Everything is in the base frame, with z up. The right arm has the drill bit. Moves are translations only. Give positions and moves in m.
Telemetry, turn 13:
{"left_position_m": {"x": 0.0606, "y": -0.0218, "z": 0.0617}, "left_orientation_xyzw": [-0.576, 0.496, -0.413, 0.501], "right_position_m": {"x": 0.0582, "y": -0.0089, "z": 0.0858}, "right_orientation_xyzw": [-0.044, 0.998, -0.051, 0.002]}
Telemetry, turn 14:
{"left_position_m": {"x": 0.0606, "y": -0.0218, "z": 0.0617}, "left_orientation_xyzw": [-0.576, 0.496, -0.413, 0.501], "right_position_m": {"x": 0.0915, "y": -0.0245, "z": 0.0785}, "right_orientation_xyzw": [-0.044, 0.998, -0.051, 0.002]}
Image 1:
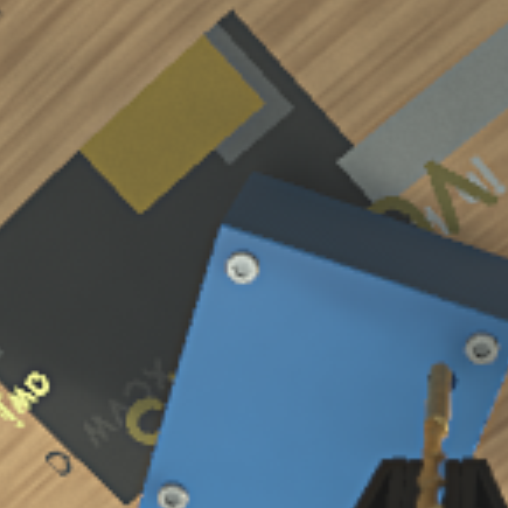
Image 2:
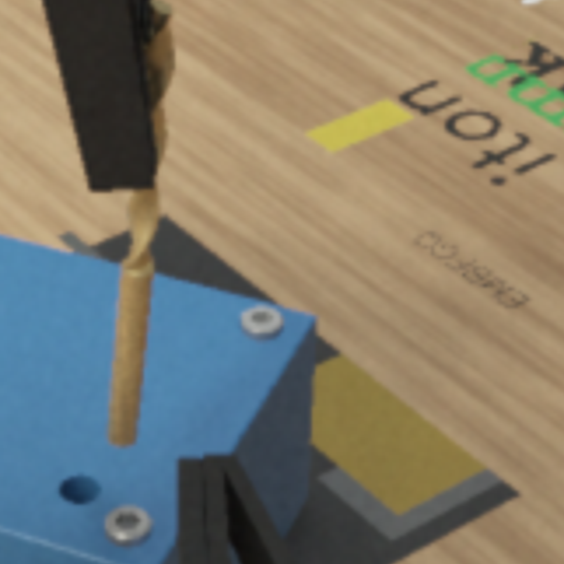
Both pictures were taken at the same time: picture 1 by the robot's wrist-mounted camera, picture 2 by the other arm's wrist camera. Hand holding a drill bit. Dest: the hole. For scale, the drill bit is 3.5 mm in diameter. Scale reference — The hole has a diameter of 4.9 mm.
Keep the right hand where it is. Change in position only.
{"x": 0.0000, "y": 0.0000, "z": 0.0000}

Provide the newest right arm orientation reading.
[-0.044, 0.998, -0.051, 0.002]
